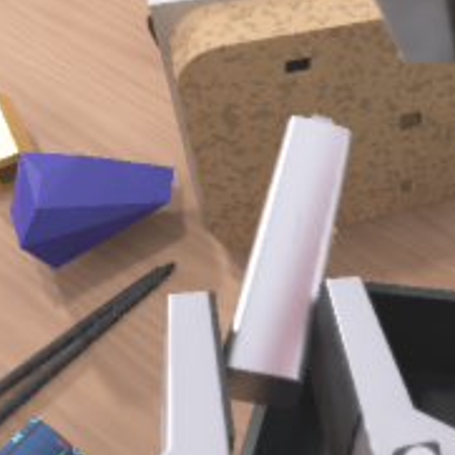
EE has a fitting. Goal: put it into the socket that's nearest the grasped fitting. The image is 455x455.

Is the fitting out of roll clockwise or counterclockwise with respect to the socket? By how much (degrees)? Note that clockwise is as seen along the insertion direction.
Can't tell exactly from this view: probably between 45° clockwise and 10° clockwise. I'd look again from closer, or from another side.

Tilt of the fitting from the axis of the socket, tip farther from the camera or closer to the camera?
Farther

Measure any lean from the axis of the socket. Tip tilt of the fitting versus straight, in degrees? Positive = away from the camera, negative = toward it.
+8°

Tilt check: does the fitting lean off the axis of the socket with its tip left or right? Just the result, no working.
Right

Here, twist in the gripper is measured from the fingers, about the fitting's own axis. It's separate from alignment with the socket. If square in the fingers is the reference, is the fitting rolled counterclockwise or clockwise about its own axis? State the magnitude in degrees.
Hard to tell from this view: somewhere between 29° clockwise and 6° counterclockwise. I'd look again from closer, or from another side.

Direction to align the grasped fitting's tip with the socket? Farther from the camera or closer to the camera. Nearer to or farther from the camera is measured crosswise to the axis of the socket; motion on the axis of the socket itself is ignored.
Farther

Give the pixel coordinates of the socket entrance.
(297, 65)

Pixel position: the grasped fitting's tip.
(322, 120)

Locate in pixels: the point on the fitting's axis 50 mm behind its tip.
(273, 319)

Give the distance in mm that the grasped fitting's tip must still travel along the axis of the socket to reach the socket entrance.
20.4 mm

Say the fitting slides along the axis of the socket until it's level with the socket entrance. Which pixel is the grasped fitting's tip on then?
(302, 57)
